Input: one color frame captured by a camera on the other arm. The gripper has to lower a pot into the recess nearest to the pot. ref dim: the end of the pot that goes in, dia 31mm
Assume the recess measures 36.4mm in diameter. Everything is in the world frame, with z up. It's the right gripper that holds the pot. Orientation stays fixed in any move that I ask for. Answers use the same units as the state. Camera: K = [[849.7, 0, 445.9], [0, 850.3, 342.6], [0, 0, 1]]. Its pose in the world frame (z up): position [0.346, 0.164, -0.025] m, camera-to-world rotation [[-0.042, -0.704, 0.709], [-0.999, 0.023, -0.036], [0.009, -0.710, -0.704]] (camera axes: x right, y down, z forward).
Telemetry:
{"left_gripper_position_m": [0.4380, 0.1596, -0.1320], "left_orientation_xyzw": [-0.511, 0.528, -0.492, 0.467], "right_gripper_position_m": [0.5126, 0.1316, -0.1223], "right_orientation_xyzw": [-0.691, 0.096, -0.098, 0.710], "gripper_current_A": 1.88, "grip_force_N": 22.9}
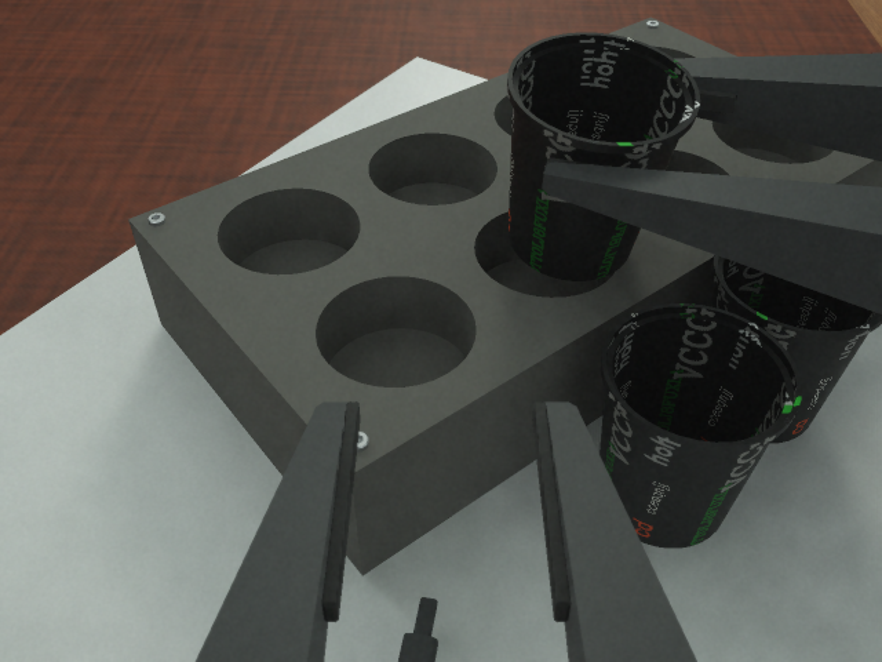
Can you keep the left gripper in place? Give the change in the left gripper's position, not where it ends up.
[0.0000, 0.0000, 0.0000]
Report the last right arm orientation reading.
[-0.691, 0.096, -0.098, 0.710]
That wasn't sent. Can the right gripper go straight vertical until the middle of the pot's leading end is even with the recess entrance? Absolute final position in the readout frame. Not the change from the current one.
[0.5126, 0.1316, -0.1252]
